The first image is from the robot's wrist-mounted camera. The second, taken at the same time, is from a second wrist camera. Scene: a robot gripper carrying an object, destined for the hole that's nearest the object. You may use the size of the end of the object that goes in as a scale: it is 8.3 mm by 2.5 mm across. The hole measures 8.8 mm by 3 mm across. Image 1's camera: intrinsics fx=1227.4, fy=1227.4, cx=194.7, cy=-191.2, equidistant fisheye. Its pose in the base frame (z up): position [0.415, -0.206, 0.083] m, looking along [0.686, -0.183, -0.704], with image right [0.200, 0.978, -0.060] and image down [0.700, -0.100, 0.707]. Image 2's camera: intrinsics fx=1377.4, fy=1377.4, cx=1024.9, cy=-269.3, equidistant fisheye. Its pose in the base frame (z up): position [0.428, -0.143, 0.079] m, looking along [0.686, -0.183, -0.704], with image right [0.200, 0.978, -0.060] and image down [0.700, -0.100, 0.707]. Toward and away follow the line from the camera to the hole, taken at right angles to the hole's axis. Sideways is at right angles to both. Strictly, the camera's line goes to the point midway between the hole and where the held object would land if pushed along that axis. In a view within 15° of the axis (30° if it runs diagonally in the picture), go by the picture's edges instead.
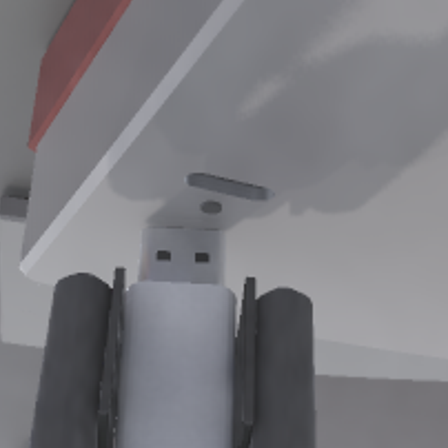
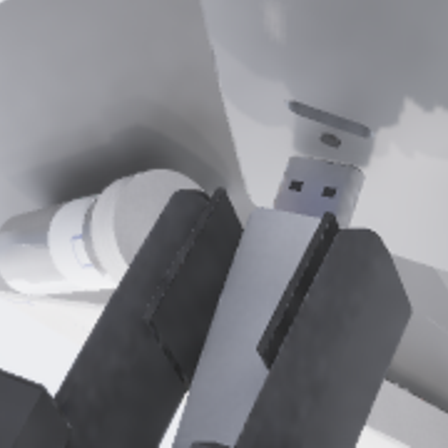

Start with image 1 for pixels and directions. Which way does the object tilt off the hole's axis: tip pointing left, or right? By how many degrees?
left, 1°
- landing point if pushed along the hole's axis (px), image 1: (184, 227)
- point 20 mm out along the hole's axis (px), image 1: (218, 394)
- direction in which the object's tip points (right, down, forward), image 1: [0.04, -0.67, 0.74]
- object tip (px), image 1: (183, 232)
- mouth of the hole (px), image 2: (329, 119)
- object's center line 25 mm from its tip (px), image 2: (249, 403)
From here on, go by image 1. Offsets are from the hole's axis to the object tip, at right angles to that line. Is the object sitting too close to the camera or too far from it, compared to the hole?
Too far
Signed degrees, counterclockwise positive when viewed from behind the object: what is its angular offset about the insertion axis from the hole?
+20
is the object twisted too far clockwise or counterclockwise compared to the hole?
counterclockwise
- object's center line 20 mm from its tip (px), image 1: (174, 424)
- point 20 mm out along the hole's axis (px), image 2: (260, 321)
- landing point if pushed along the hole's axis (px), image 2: (329, 160)
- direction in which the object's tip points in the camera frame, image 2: [0.04, -0.67, 0.74]
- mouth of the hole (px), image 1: (229, 187)
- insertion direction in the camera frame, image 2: [0.06, -0.71, 0.70]
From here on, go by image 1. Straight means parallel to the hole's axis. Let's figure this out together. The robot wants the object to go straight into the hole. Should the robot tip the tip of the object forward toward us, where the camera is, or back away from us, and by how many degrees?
Forward toward us, 3 degrees.
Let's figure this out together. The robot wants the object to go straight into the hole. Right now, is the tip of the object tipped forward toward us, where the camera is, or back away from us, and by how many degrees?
Back away from us, 3 degrees.
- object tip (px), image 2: (327, 165)
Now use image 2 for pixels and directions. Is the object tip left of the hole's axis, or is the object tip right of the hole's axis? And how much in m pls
right, 0.0013 m
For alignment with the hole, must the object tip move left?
yes
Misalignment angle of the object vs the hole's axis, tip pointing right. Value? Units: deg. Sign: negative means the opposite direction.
0
